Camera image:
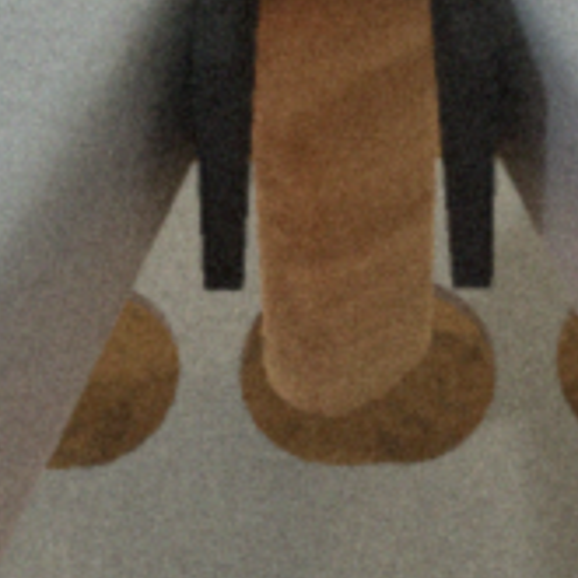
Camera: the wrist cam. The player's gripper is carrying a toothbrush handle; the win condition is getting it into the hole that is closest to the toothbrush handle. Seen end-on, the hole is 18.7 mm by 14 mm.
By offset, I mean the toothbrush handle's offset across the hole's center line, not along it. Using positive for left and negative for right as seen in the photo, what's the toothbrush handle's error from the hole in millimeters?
+1.4 mm
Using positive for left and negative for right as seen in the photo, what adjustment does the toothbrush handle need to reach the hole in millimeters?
-1.4 mm
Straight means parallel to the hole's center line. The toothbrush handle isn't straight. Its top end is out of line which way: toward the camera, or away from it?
away
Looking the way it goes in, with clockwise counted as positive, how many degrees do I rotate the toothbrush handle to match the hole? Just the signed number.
+30
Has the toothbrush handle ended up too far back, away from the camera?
No
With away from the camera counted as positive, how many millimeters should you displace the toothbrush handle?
1.7 mm
